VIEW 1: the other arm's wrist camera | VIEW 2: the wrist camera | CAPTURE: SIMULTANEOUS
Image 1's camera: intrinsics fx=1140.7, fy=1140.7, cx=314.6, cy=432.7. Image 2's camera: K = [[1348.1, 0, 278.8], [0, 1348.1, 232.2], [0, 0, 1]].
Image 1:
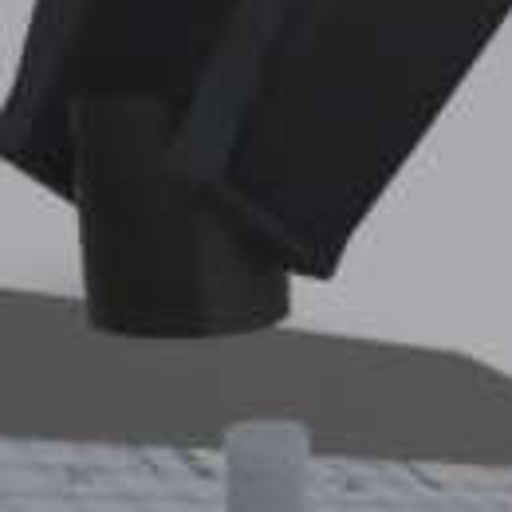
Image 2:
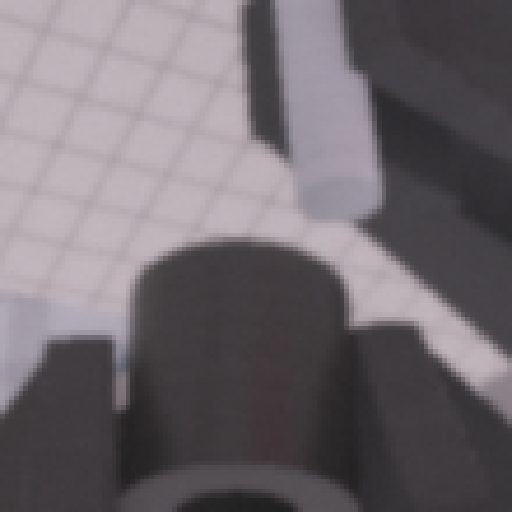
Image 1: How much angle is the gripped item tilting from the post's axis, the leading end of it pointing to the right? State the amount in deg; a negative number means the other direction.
+1

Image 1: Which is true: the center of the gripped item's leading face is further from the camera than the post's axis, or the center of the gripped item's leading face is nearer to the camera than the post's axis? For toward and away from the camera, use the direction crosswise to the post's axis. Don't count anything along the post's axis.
Further

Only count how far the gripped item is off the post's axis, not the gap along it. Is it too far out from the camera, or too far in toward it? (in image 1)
Too far out from the camera, 6.4 mm.

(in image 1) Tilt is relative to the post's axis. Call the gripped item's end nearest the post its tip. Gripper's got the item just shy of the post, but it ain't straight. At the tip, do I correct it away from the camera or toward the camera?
Away

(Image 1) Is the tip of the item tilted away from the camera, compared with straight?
No
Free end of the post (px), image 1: (267, 433)
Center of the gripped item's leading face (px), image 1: (190, 318)
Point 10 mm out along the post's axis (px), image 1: (266, 325)
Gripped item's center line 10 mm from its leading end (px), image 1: (183, 207)
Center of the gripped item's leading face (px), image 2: (240, 297)
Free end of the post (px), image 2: (338, 200)
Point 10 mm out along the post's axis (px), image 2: (351, 298)
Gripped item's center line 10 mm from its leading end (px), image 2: (238, 403)
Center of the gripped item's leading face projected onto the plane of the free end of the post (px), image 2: (233, 208)
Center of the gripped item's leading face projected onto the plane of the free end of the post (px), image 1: (193, 410)

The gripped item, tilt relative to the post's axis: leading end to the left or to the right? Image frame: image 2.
Right

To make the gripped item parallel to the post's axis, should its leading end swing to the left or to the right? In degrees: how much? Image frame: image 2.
4 deg left
